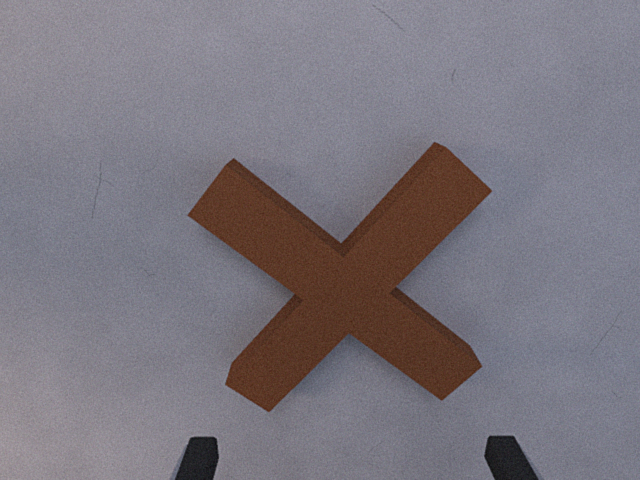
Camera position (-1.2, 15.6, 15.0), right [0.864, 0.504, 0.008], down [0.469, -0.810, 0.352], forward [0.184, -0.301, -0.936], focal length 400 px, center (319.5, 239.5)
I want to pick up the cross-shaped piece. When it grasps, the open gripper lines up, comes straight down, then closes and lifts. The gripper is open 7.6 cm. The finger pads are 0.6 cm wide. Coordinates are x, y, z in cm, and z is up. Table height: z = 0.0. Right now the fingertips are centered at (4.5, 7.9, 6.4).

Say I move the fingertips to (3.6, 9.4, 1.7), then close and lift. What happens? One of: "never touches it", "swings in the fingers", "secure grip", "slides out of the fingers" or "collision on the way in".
never touches it
